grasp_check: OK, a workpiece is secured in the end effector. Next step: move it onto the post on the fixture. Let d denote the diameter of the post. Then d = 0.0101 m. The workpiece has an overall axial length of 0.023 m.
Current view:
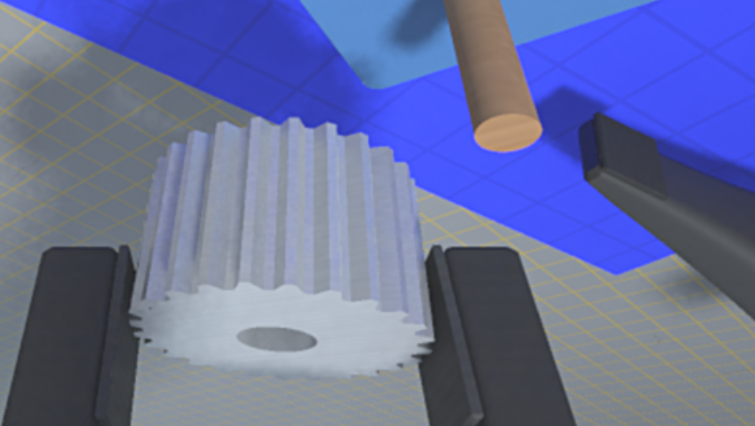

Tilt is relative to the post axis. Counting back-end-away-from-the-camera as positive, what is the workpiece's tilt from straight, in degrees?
4 degrees
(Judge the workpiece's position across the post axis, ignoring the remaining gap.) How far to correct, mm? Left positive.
-36 mm
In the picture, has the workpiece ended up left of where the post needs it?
Yes
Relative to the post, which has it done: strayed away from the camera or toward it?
away
